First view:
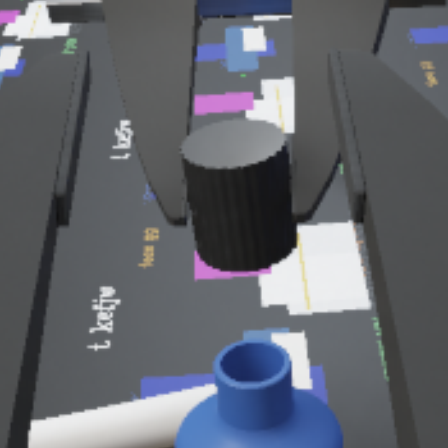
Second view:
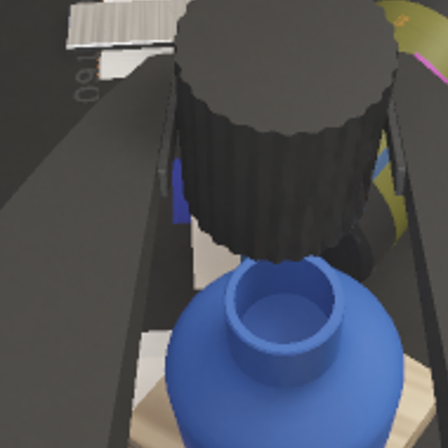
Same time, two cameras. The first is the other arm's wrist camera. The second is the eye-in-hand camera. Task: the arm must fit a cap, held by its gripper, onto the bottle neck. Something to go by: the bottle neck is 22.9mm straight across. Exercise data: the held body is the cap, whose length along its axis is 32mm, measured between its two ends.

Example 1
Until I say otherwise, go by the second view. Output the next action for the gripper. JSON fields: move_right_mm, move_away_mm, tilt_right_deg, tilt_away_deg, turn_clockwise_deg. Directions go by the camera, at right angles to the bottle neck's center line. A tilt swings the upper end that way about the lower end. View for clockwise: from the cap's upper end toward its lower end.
{"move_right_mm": 1.1, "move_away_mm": 1.0, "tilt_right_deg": -3, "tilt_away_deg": 1, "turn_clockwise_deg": 0}
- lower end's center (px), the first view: (247, 244)
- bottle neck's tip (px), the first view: (252, 362)
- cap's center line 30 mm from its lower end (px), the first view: (234, 148)
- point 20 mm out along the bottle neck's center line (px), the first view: (248, 308)
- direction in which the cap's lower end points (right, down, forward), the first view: [0.13, 0.91, 0.39]
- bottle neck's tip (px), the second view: (284, 298)
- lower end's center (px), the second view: (275, 180)
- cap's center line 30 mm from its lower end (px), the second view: (285, 51)
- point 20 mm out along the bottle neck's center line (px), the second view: (283, 245)
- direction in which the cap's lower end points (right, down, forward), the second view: [-0.05, 0.64, 0.77]
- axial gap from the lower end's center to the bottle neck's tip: 41.3 mm
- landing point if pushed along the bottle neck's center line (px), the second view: (278, 303)
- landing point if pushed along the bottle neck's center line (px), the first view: (256, 360)
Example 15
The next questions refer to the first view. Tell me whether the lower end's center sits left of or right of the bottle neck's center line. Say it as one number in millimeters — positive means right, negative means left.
+1.2
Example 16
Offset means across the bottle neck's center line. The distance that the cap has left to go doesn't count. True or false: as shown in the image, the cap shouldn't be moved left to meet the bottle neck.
False
